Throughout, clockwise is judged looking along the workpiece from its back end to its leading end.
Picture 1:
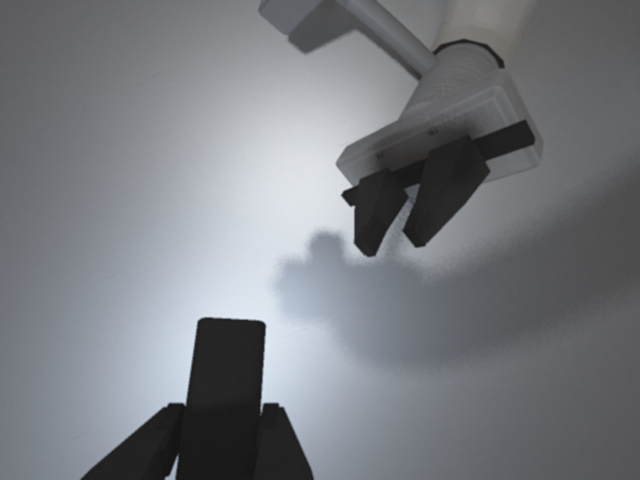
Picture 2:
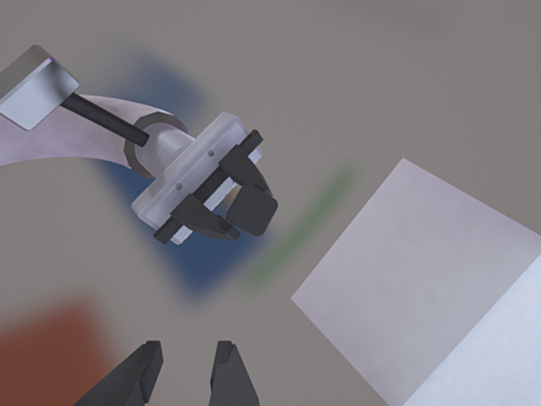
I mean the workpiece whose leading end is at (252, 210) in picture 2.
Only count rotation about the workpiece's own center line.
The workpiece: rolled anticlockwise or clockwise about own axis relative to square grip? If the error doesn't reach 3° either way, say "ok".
clockwise
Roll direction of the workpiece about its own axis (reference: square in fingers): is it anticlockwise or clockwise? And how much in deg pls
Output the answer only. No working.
13° clockwise
